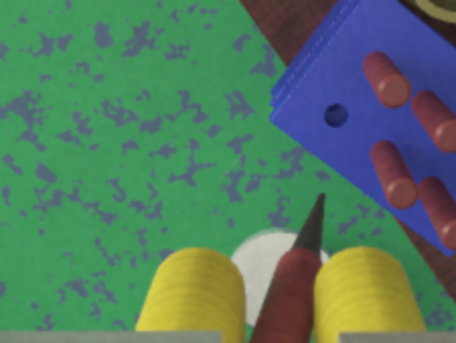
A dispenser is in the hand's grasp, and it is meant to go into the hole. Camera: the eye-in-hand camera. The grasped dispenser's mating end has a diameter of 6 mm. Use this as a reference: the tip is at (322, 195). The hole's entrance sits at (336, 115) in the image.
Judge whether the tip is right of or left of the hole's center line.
Left

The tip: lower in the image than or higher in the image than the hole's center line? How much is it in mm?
2.1 mm lower

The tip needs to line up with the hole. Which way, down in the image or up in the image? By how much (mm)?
2.1 mm up

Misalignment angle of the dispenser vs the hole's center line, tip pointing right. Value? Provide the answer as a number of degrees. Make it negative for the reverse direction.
7

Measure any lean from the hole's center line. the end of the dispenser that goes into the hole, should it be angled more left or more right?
left

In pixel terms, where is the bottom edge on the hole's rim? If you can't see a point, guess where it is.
(335, 127)

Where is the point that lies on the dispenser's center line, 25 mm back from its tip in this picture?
(311, 233)

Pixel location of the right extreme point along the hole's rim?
(348, 115)

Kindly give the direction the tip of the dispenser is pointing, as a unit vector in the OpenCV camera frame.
[0.18, -0.38, 0.91]

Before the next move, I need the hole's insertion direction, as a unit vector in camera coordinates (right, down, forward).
[0.05, -0.38, 0.92]

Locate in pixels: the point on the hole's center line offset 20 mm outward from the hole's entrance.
(340, 131)

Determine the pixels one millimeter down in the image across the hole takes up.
3.6

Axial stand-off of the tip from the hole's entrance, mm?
Can't tell exactly when looking along the axis: probably 59 to 86 mm. A look from the side would help.

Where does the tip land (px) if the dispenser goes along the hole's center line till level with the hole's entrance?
(311, 123)

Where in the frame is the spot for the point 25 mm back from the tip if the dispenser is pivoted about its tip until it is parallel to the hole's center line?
(328, 234)
